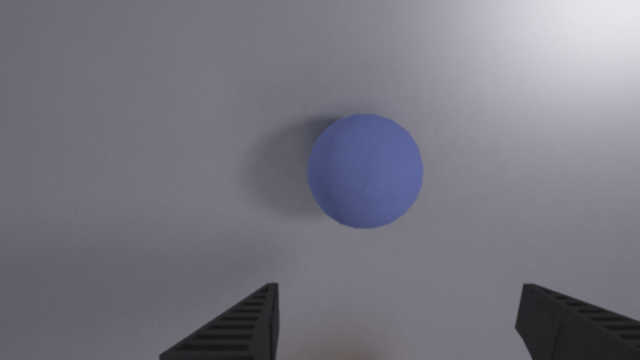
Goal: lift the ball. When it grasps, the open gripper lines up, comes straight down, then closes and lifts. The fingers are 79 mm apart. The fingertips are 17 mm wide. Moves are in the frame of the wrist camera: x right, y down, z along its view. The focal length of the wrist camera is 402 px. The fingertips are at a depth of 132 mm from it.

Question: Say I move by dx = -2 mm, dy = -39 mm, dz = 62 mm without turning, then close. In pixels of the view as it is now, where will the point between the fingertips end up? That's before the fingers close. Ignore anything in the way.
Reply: (369, 185)

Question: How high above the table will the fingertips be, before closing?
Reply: 25 mm

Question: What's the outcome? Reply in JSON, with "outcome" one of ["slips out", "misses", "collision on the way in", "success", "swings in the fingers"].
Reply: {"outcome": "success"}

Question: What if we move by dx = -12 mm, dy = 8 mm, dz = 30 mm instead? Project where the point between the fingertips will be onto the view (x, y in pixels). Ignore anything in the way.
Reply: (355, 302)

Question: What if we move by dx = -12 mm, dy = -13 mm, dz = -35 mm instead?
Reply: (376, 296)

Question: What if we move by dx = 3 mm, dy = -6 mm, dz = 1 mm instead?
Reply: (407, 286)
